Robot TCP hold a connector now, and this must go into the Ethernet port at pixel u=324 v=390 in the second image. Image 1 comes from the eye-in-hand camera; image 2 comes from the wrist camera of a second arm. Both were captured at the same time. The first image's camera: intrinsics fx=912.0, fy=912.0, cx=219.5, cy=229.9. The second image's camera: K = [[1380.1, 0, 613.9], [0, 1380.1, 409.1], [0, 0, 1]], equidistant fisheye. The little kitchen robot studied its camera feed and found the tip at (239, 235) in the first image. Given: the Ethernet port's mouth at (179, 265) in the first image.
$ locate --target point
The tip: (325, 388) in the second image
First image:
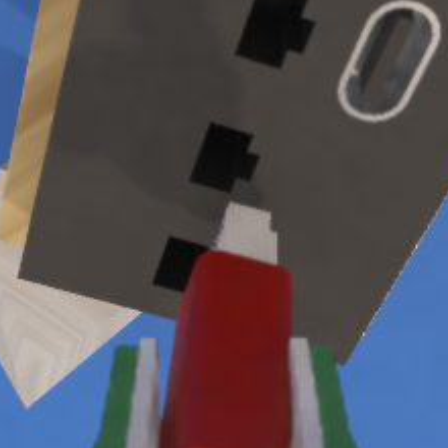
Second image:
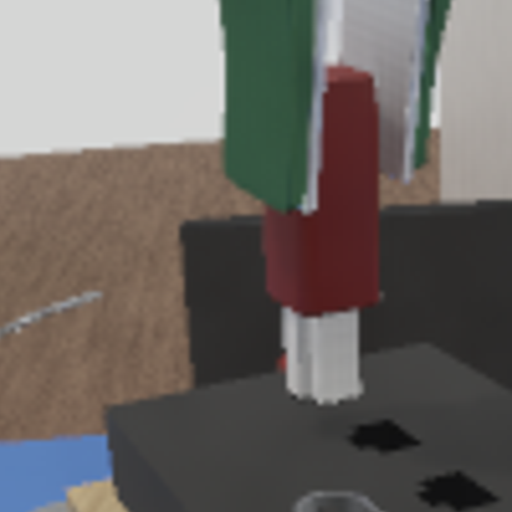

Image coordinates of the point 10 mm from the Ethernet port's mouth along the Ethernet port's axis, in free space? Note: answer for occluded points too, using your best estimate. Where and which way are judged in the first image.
(173, 306)
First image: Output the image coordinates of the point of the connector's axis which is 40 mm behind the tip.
(223, 430)
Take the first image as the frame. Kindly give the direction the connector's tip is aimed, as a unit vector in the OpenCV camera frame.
[0.07, -0.60, 0.80]
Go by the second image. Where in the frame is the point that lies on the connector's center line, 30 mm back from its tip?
(320, 202)
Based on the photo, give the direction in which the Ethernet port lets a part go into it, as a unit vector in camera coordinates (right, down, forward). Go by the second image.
[-0.01, 0.93, 0.36]
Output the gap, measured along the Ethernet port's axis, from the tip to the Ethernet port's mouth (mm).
6.6 mm
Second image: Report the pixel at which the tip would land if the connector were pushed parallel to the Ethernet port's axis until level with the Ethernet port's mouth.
(327, 426)
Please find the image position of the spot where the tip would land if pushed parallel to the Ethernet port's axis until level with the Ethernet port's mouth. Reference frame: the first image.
(241, 209)
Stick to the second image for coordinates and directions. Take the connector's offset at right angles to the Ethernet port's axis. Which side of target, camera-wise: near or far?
Near.
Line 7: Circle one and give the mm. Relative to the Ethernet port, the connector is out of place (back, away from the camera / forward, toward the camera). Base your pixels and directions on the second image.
Forward, toward the camera, 16.8 mm
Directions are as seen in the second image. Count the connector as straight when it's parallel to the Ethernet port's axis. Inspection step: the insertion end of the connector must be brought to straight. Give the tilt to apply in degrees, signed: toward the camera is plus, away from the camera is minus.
3°
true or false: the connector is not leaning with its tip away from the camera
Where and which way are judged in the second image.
false
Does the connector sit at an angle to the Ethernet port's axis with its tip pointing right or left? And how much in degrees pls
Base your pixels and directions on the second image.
left, 1°
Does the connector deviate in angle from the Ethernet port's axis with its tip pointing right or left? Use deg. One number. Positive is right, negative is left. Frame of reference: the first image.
0
